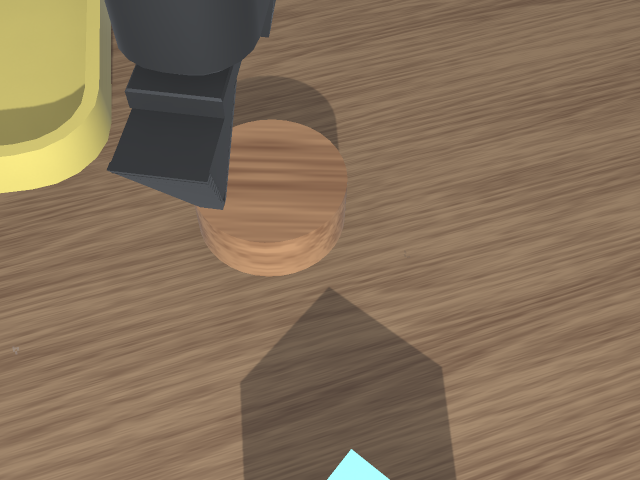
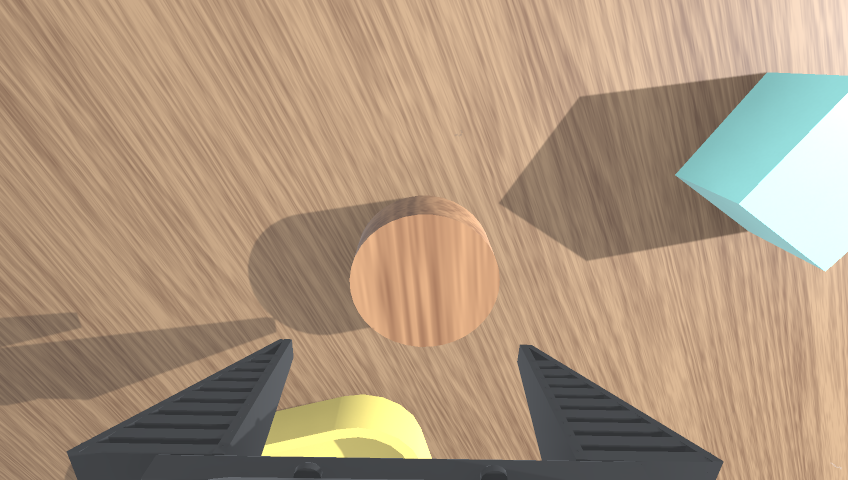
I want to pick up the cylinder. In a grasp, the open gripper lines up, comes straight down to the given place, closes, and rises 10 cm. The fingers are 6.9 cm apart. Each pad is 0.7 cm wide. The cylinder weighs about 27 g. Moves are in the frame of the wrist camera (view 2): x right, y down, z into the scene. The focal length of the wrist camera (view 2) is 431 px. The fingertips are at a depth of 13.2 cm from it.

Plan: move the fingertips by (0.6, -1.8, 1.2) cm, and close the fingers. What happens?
The fingers miss it, and close on air.

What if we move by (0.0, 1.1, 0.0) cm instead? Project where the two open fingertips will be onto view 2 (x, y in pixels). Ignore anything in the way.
(292, 383) and (518, 388)

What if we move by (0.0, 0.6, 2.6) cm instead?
(314, 346) and (502, 350)
